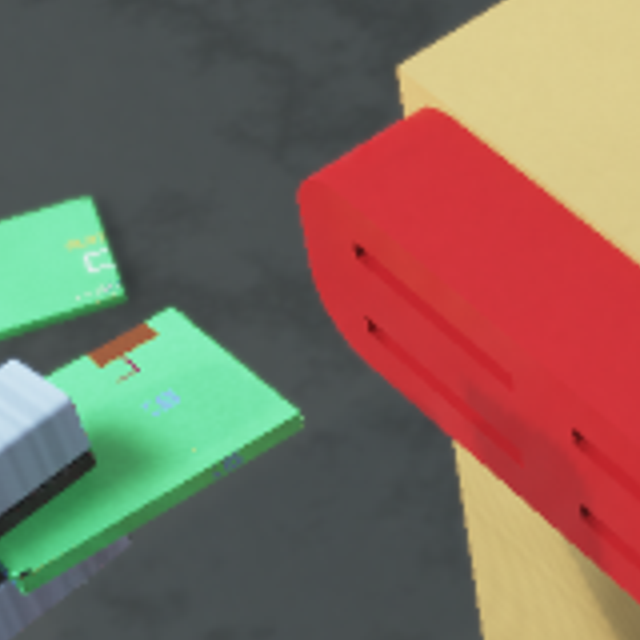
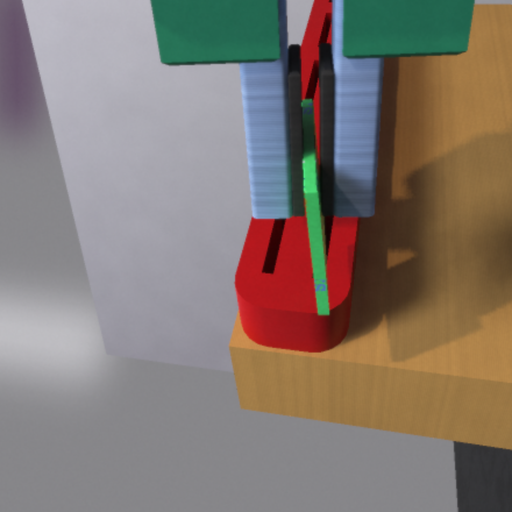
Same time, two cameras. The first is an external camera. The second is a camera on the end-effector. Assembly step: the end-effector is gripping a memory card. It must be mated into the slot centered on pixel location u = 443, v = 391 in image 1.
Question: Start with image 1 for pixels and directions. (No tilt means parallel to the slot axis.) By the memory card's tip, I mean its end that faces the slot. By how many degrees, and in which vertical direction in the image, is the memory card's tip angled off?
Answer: 3° down
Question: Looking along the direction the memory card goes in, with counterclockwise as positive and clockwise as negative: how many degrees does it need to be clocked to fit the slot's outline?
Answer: -9°
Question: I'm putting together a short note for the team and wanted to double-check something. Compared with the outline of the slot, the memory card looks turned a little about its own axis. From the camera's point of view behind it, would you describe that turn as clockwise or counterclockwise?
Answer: Counterclockwise
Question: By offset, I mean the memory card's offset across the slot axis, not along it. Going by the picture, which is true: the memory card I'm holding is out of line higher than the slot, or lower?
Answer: higher
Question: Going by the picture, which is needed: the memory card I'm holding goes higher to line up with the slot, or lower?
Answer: lower
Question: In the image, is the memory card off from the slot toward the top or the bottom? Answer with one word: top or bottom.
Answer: top
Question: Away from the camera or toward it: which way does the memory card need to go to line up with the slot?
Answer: toward
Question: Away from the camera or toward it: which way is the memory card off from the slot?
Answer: away
